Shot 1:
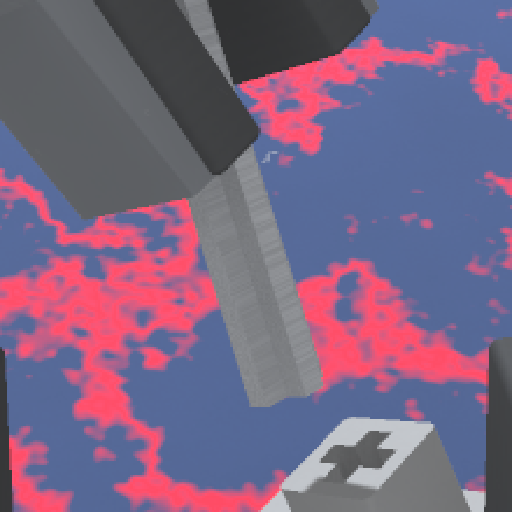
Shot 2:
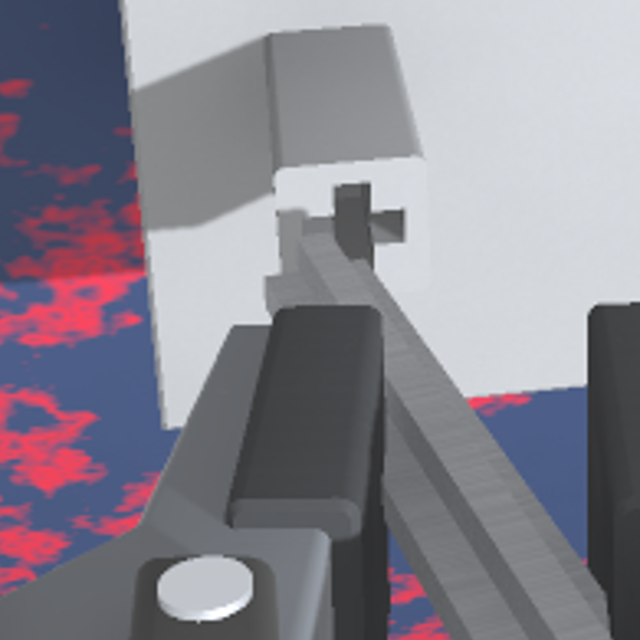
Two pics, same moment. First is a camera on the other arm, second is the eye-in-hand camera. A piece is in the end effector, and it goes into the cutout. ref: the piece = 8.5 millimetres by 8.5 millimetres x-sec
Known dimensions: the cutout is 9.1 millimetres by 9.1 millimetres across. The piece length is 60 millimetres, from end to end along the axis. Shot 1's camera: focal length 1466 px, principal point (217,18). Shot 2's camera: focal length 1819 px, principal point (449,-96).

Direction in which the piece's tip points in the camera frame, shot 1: [0.30, 0.96, -0.01]
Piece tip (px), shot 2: (315,282)
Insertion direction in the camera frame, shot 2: [-0.13, -0.31, 0.94]

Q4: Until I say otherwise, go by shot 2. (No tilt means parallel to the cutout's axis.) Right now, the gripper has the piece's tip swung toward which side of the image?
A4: Left
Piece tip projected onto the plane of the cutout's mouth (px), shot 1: (326,477)
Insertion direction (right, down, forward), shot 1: [0.39, 0.90, 0.18]
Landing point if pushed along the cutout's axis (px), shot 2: (308,220)

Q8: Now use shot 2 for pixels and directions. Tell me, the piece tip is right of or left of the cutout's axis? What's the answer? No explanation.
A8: Left
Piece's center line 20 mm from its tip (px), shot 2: (388,397)

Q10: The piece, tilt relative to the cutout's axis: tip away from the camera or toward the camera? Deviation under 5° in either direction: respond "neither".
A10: neither
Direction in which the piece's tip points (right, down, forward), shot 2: [-0.33, -0.22, 0.92]
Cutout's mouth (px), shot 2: (354,230)
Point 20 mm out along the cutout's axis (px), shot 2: (373,353)
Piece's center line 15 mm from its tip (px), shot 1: (245,255)
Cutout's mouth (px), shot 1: (356,456)
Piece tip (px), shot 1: (287,391)

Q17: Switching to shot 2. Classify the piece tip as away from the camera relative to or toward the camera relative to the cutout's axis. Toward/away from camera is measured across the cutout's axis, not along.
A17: Toward
